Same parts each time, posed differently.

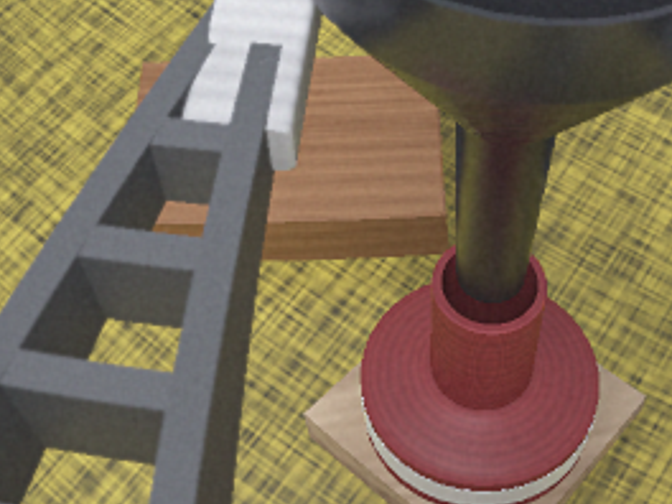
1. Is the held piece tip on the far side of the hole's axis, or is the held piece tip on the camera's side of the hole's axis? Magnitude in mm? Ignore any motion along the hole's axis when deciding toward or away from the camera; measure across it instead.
0.0 mm
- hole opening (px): (489, 282)

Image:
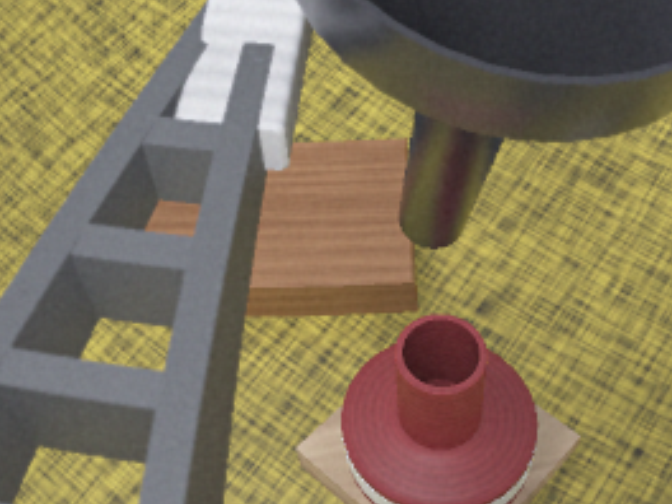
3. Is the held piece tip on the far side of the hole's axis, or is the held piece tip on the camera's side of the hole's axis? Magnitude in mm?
camera's side, 0.9 mm
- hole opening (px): (441, 352)

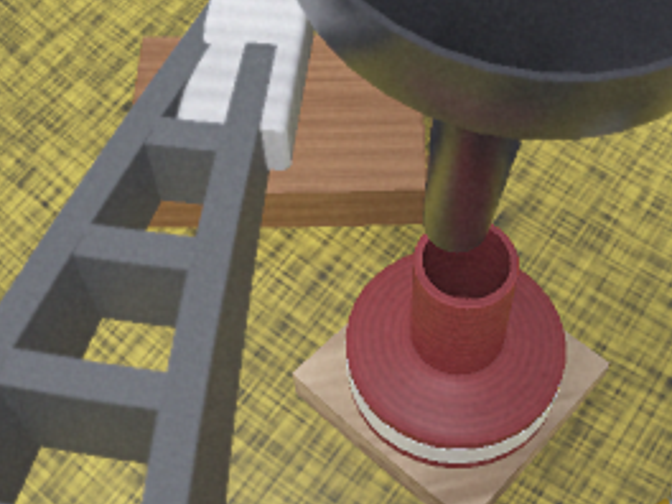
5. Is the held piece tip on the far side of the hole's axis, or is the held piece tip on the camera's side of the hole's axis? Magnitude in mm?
camera's side, 1.4 mm
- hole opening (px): (466, 260)

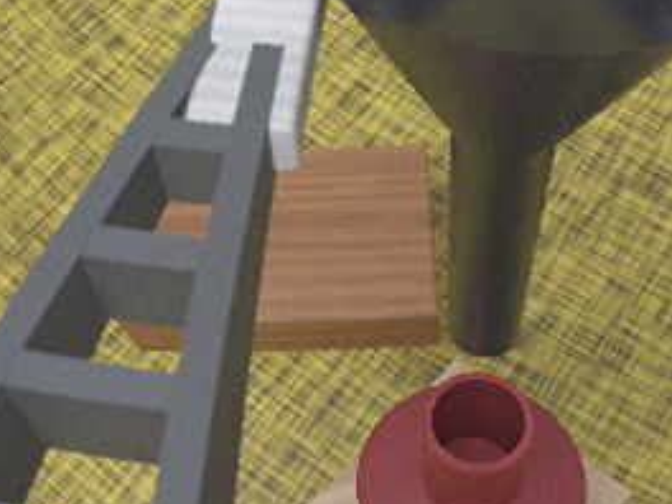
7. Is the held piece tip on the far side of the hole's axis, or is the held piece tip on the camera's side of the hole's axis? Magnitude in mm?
far side, 6.0 mm
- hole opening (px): (478, 420)
